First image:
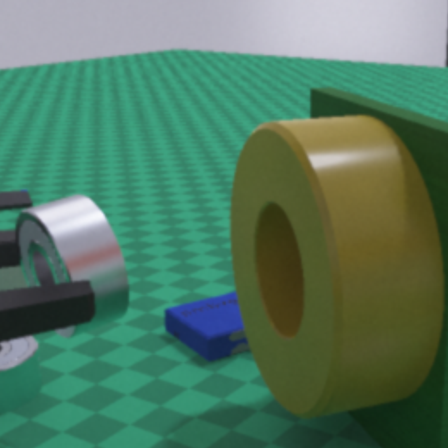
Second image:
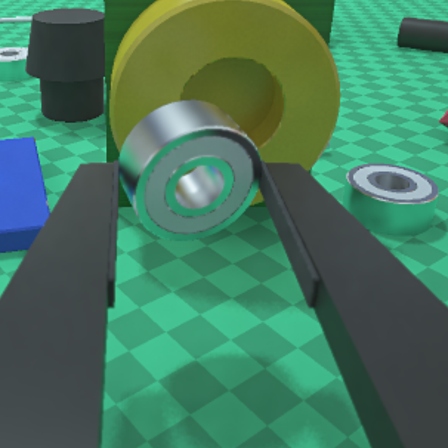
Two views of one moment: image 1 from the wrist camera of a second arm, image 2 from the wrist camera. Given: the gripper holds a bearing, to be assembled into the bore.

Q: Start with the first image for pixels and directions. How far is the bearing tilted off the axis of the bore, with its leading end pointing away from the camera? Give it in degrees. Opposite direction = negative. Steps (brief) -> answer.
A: If it were straight, the bearing would be seen about 82° from end-on
It's seen about 69° from end-on
Its rear end leans 82 - 69 = 13° nearer to the camera, so its leading end points further from the camera
So: +13
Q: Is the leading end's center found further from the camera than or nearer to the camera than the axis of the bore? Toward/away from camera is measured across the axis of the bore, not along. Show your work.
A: The first image: leading end at (96, 257), bore at (277, 270)
The second image: leading end at (180, 157), bore at (231, 109)
Let g be the gap along the axis, d the offset away from the first image's camera, and s the offset downward in the first image
s ≈ -6.9 mm
In the first image it looks 34.1 mm out along the axis: 0.94 g + 0.34 d + 0.01 s = 34.1
In the second image it looks -12.9 mm across the axis (right is positive): -1.0 d - 0.1 s = -12.9
Solving: g = 31.4 mm, d = 13.6 mm
So: Further
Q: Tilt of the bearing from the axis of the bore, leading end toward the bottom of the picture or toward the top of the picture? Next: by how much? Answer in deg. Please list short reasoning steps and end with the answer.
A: Leading end at (96, 257)
10 mm back along its center line: (47, 274)
If it were straight, that would be at (42, 264)
The difference has a component of 10.9 px toward the bottom of the picture
At about 5.35 px/mm, that's 10.9 / 5.35 = 2.0 mm
Its rear end leans asin(2.0 / 10) = 12° that way, so its leading end points toward the top of the picture
So: Up, 12°
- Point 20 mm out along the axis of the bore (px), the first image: (175, 284)
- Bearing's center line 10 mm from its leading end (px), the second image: (198, 185)
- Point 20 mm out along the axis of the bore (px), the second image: (245, 142)
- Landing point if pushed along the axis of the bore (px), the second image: (170, 102)
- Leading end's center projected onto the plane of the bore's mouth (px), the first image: (250, 239)
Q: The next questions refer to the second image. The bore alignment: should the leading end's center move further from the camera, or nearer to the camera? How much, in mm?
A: Further, 6.7 mm
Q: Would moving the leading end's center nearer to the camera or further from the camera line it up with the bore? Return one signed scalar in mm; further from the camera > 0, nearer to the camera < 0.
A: +6.7
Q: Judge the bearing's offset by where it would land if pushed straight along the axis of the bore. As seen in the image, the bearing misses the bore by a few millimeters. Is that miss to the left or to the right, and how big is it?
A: To the left, 13.8 mm
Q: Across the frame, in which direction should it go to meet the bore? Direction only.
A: right
